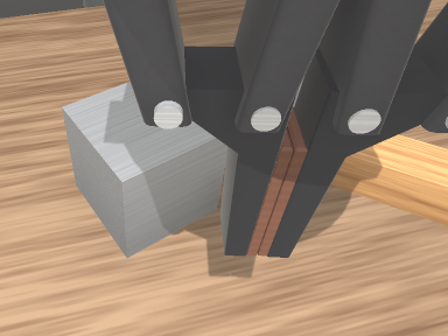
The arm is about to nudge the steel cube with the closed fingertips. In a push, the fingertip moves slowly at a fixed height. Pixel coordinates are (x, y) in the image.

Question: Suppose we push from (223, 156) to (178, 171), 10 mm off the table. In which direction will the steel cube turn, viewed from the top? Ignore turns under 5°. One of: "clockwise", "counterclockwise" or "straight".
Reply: straight
